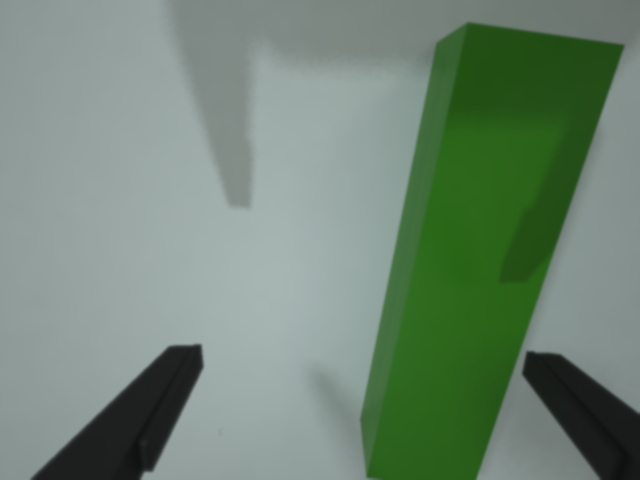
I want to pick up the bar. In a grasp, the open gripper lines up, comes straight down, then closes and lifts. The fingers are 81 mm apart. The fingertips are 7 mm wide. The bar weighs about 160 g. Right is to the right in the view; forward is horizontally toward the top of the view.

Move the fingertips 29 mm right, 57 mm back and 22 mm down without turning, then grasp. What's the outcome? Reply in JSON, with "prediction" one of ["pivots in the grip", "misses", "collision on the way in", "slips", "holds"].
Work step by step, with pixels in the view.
Open fingertips: (319, 456) and (549, 461)
Their height above the table: 32 mm
Way in: clear.
Between the pads: nothing. They close 3 mm short of it.
Answer: {"prediction": "misses"}

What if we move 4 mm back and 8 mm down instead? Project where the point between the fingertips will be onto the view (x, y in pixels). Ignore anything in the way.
(359, 353)

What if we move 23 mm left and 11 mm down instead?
(277, 333)

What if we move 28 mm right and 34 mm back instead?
(457, 463)

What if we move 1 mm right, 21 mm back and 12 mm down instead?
(360, 394)
